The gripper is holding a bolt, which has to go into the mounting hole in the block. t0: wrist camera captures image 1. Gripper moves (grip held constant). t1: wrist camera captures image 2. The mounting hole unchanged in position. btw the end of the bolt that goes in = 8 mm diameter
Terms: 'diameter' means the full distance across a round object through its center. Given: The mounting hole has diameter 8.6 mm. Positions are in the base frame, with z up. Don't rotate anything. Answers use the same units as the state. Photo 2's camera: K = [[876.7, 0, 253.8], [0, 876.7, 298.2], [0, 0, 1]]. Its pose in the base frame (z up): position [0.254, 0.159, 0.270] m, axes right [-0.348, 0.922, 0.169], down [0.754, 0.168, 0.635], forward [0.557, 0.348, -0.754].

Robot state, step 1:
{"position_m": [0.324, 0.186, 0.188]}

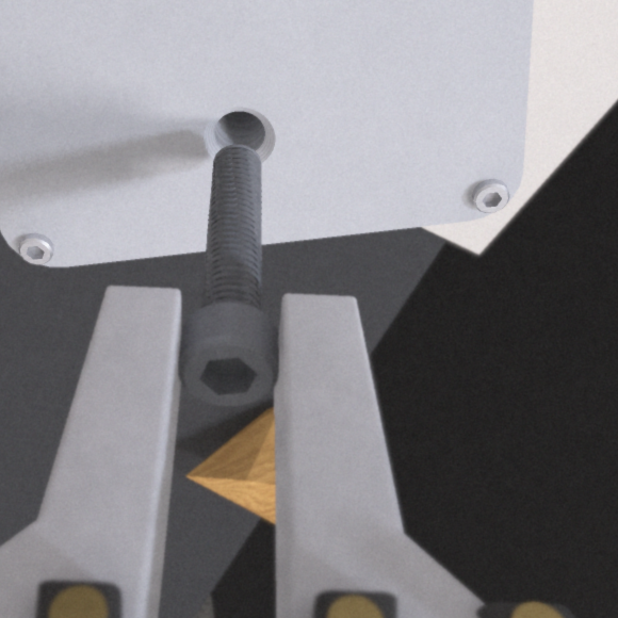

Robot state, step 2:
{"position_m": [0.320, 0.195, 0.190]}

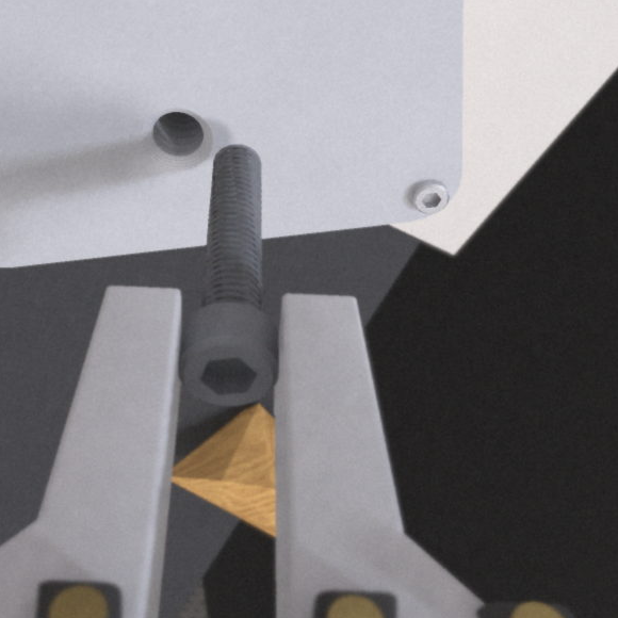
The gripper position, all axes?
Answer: [0.320, 0.195, 0.190]
